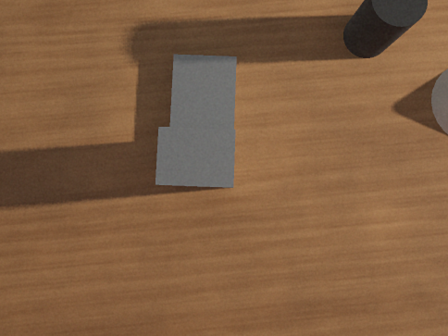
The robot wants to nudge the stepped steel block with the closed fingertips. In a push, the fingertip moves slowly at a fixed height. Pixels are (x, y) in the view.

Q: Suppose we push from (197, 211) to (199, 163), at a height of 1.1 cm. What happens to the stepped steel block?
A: It slides along with almost no turn.
